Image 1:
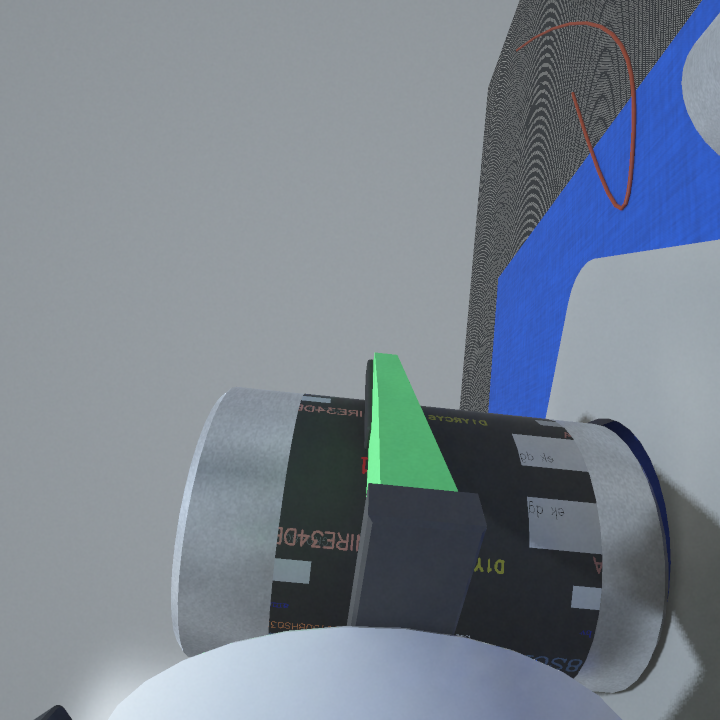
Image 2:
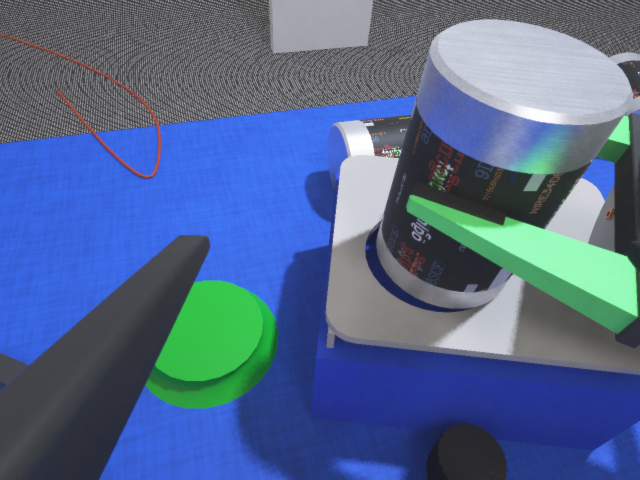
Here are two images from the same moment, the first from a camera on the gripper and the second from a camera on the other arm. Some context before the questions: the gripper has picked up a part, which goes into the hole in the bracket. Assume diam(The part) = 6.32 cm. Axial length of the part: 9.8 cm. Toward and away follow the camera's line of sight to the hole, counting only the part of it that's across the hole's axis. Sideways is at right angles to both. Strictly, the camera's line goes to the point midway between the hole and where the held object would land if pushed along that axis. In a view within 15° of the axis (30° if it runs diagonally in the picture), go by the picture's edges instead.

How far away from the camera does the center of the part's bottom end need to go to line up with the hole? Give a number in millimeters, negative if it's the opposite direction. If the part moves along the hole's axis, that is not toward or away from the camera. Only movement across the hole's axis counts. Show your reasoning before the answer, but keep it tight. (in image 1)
Image 1: leading end at (593, 547), hole at (593, 540)
Image 2: leading end at (440, 254), hole at (431, 255)
Let g be the gap along the axis, d the offset away from image 1's camera, and s the offset downward in image 1
s ≈ 1.7 mm
In image 1 it looks 0.0 mm out along the axis: 0.9 g + 0.44 d = 0.0
In image 2 it looks 1.8 mm out along the axis: 0.69 g - 0.49 d - 0.53 s = 1.8
Solving: g = 1.6 mm, d = -3.3 mm
Answer: +3.3

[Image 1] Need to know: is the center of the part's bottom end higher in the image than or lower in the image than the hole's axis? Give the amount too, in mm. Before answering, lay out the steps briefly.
Leading end at (593, 547), hole at (593, 540)
Gap along the axis ≈ 1.6 mm
Pushed straight in, it lands at (599, 548)
Its miss has a component of 7.0 px down in the image
Scale that way ≈ 4.02 px/mm
Offset = 7.0 / 4.02 = 1.7 mm
Answer: 1.7 mm lower

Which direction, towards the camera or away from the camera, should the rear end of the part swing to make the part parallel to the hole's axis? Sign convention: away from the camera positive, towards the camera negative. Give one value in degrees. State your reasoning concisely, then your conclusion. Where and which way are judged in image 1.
If it were straight, the part would be seen about 64° from end-on
It's seen about 63° from end-on
Its rear end leans 64 - 63 = 1° towards the camera, so its leading end points away from the camera
Answer: +1

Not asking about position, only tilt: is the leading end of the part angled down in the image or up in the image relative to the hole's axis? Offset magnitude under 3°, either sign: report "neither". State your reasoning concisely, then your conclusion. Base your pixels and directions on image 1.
Leading end at (593, 547)
50 mm back along its center line: (401, 529)
If it were straight, that would be at (401, 520)
The difference has a component of 8.5 px down in the image
At about 4.09 px/mm, that's 8.5 / 4.09 = 2.1 mm
Its rear end leans asin(2.1 / 50) = 2° that way, so its leading end points up in the image
Answer: neither
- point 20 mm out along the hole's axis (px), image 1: (518, 530)
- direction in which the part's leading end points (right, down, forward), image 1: [0.99, 0.11, 0.04]
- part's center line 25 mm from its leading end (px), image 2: (457, 219)
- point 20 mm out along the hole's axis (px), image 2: (442, 226)
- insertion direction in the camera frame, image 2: [-0.05, 0.68, 0.73]
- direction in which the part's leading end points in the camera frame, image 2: [-0.09, 0.65, 0.75]
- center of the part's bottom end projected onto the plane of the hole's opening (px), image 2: (439, 256)

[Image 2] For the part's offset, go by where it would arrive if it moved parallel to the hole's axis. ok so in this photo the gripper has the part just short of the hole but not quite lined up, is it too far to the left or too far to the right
too far to the right
